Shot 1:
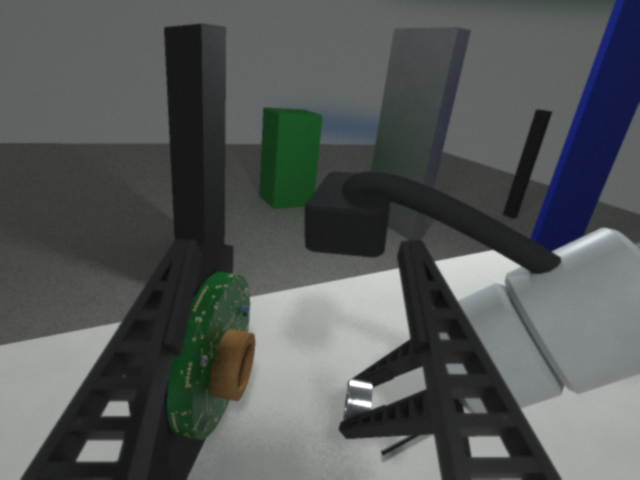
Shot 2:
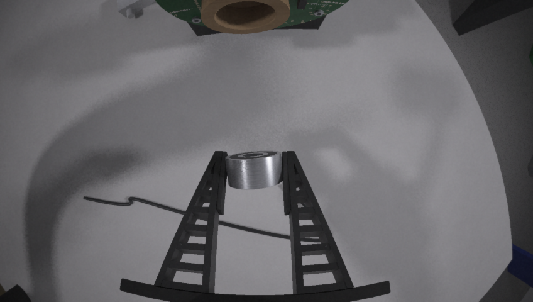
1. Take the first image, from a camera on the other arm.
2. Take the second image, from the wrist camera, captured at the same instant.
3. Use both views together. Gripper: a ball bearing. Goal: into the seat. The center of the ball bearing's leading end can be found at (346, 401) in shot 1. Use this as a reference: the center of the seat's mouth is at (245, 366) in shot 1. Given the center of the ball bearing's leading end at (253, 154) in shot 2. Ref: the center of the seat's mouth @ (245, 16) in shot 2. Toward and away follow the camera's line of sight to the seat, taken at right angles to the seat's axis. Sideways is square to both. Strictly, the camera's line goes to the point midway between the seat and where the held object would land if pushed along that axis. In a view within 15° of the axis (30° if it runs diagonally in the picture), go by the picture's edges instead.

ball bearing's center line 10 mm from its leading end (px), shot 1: (361, 404)
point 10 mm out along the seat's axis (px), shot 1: (260, 369)
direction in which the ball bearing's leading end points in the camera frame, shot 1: [-0.98, -0.17, 0.06]
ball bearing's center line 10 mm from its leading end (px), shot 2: (254, 173)
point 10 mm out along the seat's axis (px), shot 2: (246, 34)
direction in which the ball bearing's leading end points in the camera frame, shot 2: [-0.08, -0.99, -0.13]
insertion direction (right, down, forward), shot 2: [-0.06, -0.99, -0.10]
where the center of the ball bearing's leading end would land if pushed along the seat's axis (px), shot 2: (246, 27)
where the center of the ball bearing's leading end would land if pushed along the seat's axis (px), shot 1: (244, 382)

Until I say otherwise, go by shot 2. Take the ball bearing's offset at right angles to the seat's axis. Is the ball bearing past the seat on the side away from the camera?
Yes

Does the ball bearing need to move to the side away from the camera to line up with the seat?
No

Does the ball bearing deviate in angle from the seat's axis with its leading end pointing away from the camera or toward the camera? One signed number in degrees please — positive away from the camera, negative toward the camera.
-1.3

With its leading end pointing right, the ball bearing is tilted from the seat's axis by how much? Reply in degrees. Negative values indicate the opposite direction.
-1.3

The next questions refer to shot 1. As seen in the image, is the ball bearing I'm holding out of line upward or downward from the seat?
downward
